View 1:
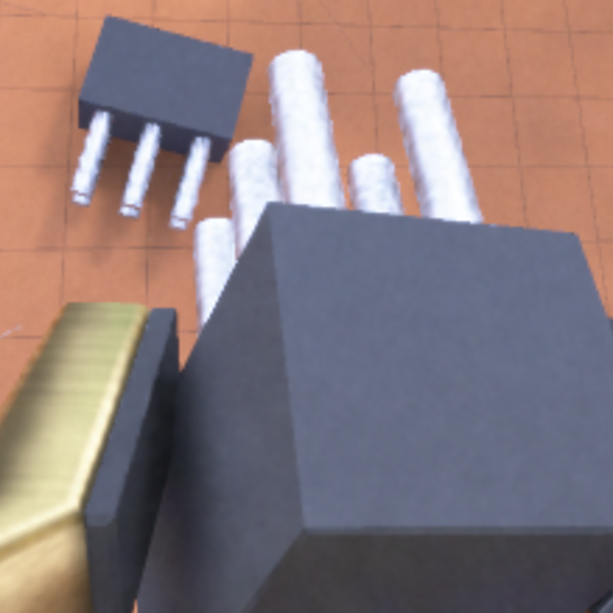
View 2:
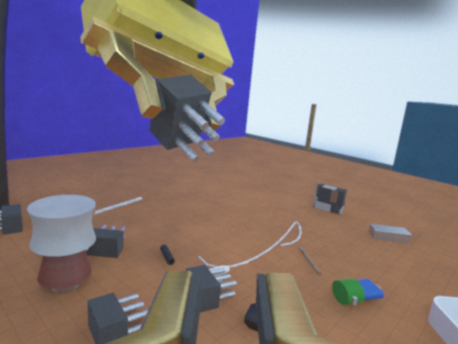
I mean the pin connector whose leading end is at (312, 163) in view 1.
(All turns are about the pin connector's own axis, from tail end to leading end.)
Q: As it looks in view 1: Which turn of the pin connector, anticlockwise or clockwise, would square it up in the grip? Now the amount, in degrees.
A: Anticlockwise, 22°
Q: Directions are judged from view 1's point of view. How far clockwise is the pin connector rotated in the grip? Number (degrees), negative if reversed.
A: 22
